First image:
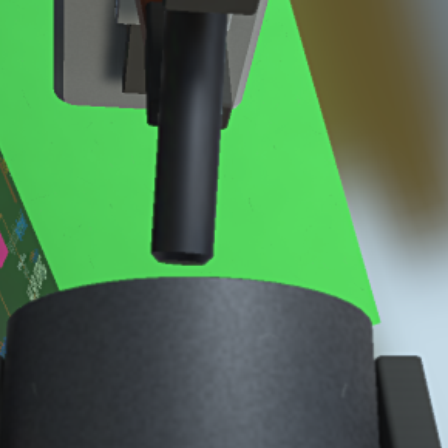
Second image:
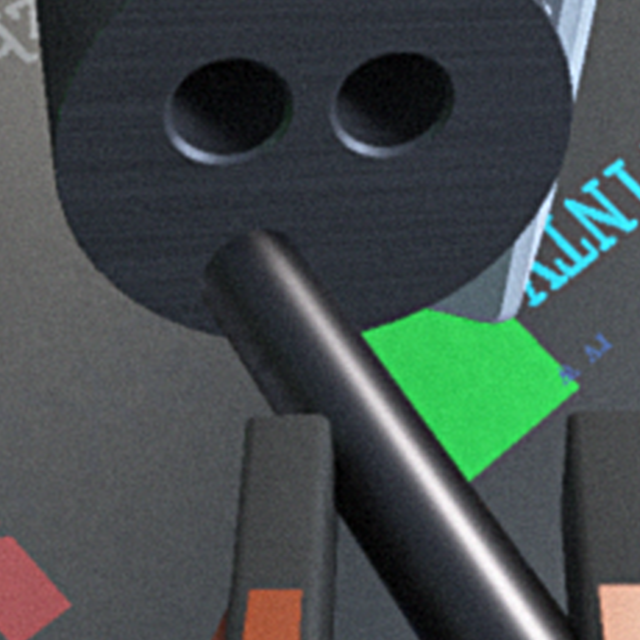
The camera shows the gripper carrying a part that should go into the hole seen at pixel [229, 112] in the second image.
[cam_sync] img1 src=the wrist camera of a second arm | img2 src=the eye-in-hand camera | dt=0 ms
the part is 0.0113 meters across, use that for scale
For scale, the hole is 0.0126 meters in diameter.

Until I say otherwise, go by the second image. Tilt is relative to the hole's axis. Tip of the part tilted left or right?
Left
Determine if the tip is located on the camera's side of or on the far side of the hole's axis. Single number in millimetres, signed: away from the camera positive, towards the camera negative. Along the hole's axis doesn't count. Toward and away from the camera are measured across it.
7.5
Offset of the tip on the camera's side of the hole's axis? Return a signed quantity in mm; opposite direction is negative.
-7.5
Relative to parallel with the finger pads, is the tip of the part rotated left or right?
left
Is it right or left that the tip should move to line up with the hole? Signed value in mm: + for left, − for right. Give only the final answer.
-2.0
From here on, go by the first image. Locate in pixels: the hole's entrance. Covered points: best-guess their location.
(225, 350)
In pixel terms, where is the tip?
(181, 263)
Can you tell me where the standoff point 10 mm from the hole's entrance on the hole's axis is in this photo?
(225, 295)
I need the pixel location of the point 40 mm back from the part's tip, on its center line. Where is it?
(194, 40)
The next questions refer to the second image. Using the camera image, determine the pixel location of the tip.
(246, 267)
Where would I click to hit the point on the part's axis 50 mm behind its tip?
(481, 613)
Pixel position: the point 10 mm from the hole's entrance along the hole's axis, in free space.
(243, 170)
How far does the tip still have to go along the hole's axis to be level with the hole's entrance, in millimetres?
16.1 mm
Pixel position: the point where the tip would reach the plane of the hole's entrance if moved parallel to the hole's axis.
(224, 170)
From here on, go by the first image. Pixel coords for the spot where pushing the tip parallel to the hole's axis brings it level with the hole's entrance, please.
(181, 350)
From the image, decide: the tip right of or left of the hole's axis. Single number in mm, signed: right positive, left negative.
-7.8
